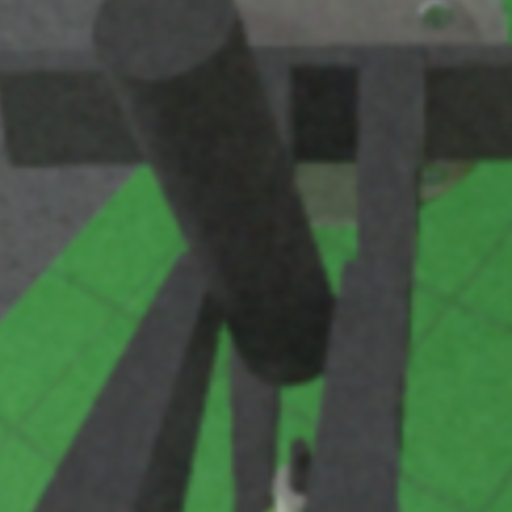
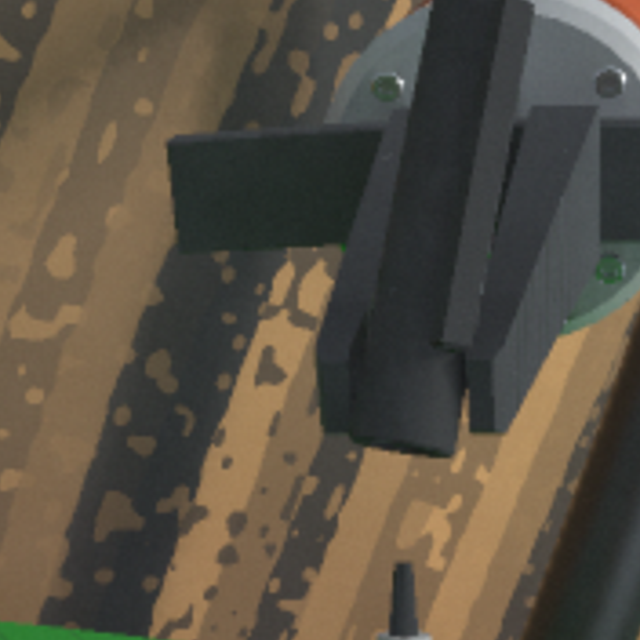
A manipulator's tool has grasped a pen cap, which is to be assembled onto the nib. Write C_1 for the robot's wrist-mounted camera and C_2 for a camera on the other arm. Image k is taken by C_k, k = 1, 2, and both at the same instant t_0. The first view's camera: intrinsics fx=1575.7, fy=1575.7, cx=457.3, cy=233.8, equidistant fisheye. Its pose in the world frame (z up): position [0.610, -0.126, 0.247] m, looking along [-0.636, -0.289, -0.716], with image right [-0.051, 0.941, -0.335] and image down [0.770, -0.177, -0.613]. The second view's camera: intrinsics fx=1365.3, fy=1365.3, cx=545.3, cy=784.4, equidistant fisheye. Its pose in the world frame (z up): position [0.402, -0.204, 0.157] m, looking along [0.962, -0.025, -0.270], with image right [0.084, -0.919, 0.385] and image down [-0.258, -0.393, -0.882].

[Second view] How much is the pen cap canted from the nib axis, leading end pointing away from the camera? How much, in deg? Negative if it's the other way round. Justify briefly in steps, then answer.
If it were straight, the pen cap would be seen about 89° from end-on
It's seen about 95° from end-on
Its tail end leans 95 - 89 = 6° farther from the camera, so its leading end points closer to the camera
Final answer: -6
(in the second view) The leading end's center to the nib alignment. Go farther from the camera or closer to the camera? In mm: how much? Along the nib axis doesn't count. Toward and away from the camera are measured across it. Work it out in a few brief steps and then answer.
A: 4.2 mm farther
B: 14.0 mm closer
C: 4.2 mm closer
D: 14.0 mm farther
The second view: leading end at (401, 449), nib at (403, 562)
The first view: leading end at (292, 339), nib at (299, 445)
Let g be the gap along the axis, d the offset away from the second view's camera, and s the offset to the right in the second view
s ≈ -0.2 mm
In the second view it looks 10.6 mm out along the axis: 0.99 g + 0.1 d = 10.6
In the first view it looks 9.5 mm out along the axis: 0.53 g - 0.85 d = 9.5
Solving: g = 11.1 mm, d = -4.2 mm
Final answer: A
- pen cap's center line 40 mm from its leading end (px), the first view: (182, 68)
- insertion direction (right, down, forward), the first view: [-0.03, 0.63, 0.77]
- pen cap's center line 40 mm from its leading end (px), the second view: (474, 53)
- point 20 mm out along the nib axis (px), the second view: (405, 356)
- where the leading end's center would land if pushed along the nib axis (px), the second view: (401, 567)
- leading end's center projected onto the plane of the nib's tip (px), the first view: (298, 407)
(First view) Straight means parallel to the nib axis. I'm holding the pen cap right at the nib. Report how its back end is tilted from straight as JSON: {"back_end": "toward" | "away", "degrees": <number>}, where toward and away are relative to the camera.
{"back_end": "toward", "degrees": 7}
